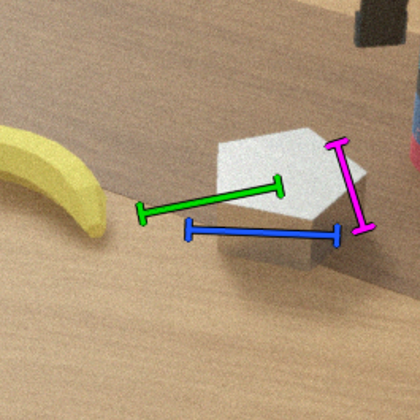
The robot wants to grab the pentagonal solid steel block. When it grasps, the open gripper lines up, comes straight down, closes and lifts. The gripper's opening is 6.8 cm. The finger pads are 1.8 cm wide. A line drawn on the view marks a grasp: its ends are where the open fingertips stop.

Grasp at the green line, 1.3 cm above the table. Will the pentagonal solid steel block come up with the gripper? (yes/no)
no
